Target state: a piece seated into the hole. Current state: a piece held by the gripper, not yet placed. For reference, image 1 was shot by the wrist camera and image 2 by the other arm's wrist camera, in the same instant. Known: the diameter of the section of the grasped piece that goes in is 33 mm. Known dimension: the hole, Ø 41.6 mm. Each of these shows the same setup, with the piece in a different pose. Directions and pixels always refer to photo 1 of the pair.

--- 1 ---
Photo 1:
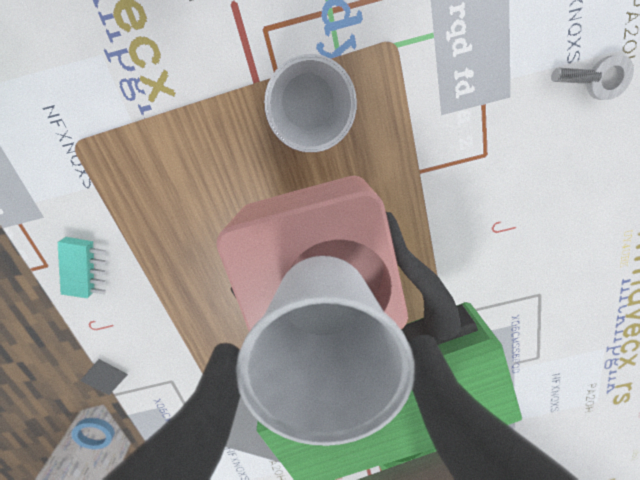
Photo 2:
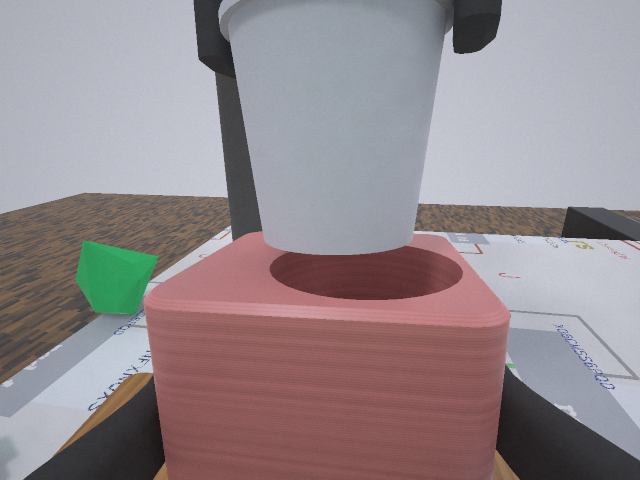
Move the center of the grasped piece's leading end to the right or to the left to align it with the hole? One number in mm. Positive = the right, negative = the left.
+6

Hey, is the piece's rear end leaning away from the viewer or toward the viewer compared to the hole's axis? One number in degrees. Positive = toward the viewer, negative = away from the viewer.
0

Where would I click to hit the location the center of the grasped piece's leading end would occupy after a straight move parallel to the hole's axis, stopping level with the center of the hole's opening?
(322,290)

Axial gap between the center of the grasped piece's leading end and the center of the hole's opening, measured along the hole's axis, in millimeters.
6 mm

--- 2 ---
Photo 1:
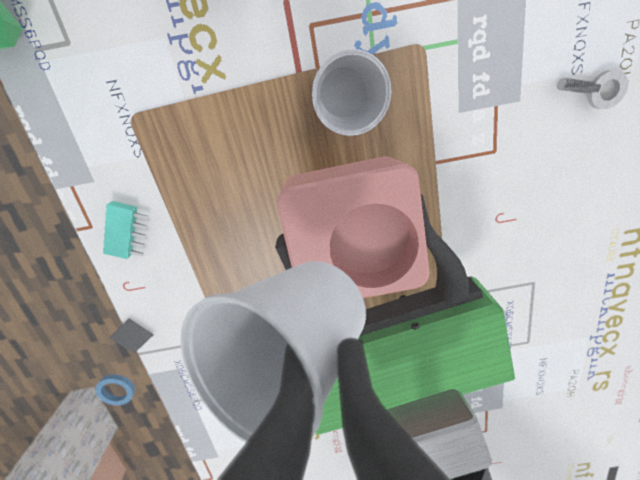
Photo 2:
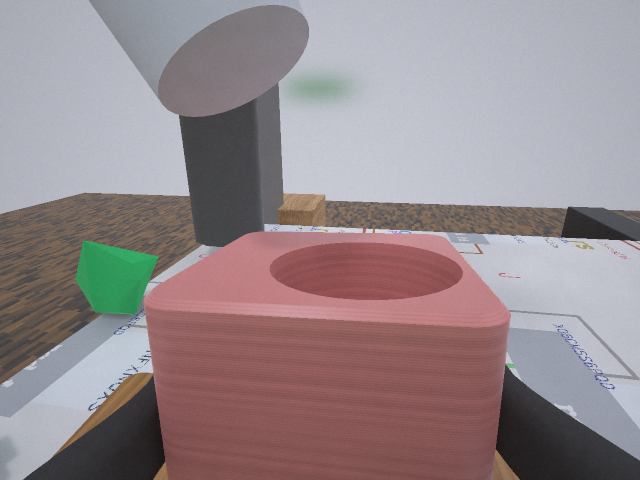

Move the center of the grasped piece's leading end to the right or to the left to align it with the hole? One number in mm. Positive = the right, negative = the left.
+26

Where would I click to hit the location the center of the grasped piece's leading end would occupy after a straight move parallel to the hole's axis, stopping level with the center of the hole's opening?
(321,262)

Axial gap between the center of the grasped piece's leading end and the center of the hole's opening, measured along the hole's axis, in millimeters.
41 mm
